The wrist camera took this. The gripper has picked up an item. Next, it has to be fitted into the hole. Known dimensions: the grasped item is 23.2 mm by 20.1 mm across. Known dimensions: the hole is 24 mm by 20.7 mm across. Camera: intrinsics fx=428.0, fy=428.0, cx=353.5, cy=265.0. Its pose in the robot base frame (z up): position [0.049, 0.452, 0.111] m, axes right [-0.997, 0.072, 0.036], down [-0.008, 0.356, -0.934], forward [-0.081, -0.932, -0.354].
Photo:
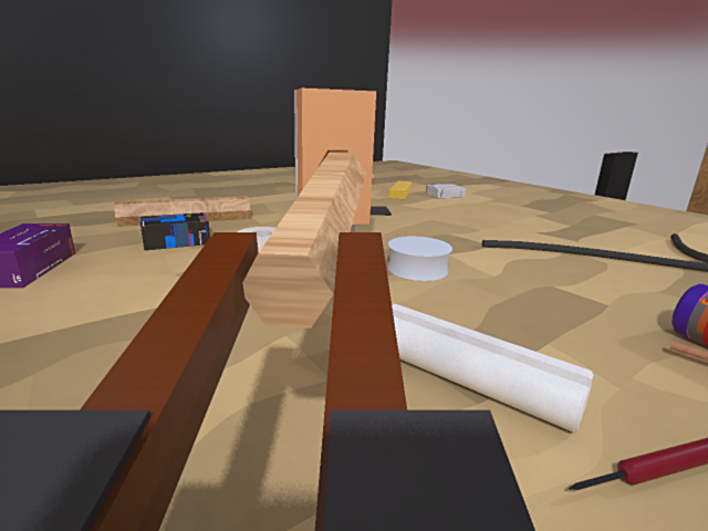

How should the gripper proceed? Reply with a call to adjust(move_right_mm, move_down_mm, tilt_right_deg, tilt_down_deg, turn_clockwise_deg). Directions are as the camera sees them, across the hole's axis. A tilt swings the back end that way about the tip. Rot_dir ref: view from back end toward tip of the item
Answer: adjust(7.6, 6.9, 16, -5, 2)

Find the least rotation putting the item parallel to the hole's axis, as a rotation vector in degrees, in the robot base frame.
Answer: [6, 1, 16]

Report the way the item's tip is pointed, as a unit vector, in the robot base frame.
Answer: [-0.16, -0.98, 0.10]

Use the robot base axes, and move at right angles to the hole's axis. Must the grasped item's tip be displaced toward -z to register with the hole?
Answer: Yes

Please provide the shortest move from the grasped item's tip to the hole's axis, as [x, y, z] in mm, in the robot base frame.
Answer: [-7.8, -0.9, -6.6]

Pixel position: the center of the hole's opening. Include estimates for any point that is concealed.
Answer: [337, 167]

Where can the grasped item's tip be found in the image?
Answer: [341, 173]

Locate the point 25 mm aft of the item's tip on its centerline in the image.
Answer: [334, 187]

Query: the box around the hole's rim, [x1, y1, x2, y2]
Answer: [319, 150, 354, 184]

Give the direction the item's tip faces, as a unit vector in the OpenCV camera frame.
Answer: [0.09, -0.44, 0.89]

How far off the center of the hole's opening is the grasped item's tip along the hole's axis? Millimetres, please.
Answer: Hard to tell when looking along the axis: roughly 51 to 80 mm. A look from the side would help.

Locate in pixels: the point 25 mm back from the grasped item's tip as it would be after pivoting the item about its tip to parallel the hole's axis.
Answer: [350, 182]

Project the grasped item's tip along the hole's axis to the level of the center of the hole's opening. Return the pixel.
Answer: [325, 156]
